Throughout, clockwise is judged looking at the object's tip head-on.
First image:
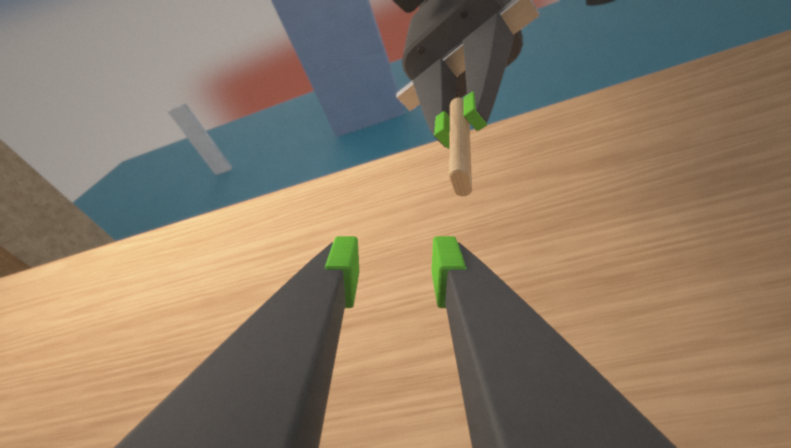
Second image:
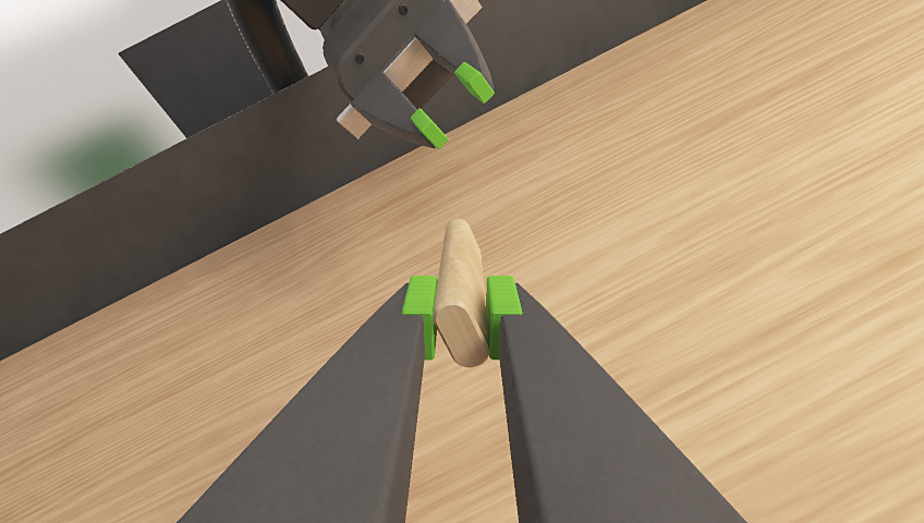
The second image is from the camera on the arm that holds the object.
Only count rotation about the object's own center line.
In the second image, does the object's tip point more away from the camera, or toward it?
Away
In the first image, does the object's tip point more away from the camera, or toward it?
Toward
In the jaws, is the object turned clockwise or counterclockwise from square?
Clockwise
